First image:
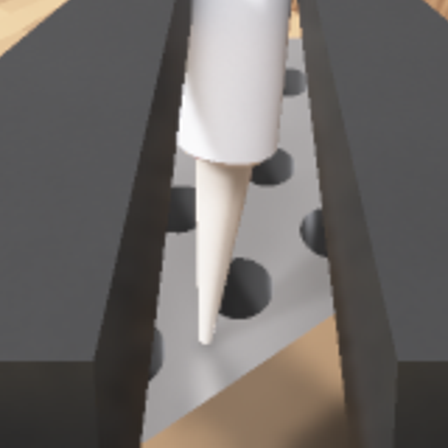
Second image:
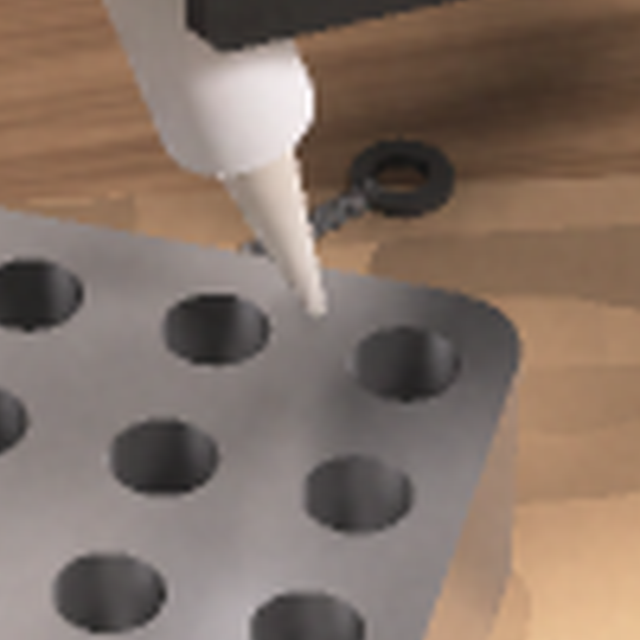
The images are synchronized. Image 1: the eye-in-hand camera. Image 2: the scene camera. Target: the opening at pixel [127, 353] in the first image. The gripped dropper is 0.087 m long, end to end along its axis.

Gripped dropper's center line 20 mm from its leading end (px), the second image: (271, 198)
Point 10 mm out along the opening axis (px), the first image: (125, 306)
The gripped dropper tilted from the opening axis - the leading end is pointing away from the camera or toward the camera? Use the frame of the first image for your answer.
Toward
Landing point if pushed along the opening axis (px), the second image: (316, 314)
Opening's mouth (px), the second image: (404, 364)
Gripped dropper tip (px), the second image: (316, 310)
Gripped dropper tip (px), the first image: (205, 339)
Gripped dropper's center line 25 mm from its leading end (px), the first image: (221, 192)
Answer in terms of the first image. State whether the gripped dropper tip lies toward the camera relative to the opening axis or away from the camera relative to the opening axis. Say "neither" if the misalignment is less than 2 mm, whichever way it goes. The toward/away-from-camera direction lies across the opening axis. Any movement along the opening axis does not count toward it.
neither
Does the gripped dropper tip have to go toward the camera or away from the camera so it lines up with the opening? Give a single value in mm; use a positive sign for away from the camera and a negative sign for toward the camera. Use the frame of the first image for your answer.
-0.2
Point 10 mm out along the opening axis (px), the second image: (406, 300)
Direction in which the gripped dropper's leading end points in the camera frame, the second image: [0.29, 0.71, 0.64]
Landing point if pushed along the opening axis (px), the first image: (205, 342)
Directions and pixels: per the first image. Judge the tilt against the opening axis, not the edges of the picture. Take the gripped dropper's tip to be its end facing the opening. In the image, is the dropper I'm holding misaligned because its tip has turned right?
No
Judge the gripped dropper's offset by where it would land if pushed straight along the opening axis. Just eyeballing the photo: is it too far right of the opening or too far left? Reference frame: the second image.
It's too far left.
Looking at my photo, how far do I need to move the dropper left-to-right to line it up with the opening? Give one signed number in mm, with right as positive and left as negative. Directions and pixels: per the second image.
+10.7 mm
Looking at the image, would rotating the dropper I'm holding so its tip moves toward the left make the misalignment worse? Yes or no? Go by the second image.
No
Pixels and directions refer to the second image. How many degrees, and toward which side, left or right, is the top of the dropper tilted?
16 degrees, left
